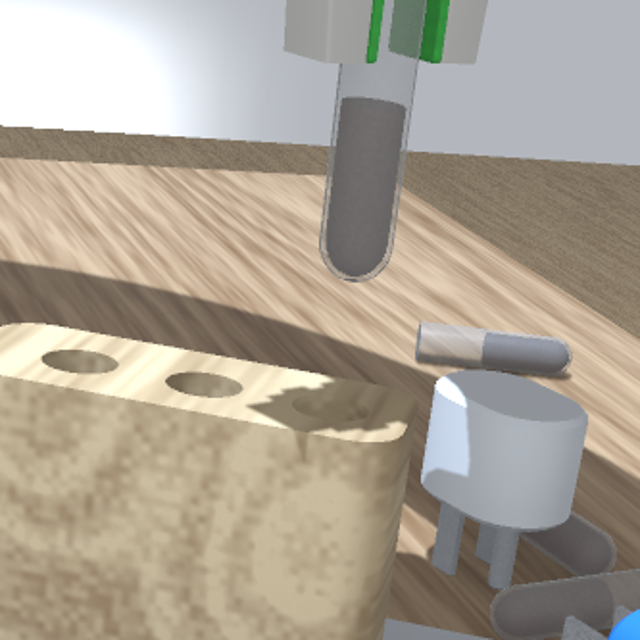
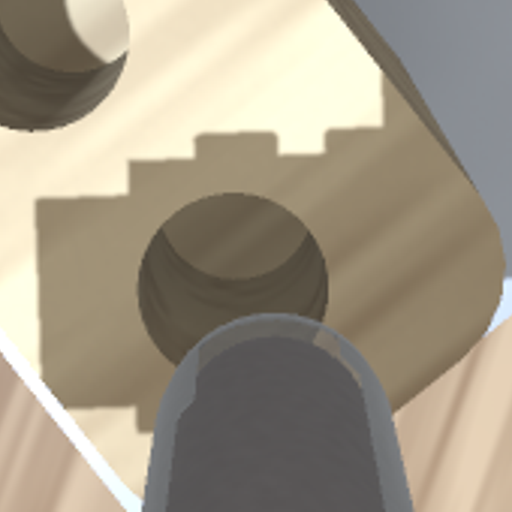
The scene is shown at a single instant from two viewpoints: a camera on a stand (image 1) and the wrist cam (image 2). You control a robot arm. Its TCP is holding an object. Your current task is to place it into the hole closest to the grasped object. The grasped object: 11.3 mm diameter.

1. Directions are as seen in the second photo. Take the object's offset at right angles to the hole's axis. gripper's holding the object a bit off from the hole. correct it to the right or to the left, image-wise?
to the left

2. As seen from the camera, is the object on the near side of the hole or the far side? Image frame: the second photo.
near

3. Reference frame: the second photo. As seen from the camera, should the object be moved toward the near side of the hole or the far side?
far

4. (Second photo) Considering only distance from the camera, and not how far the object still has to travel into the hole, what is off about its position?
It is too close to the camera
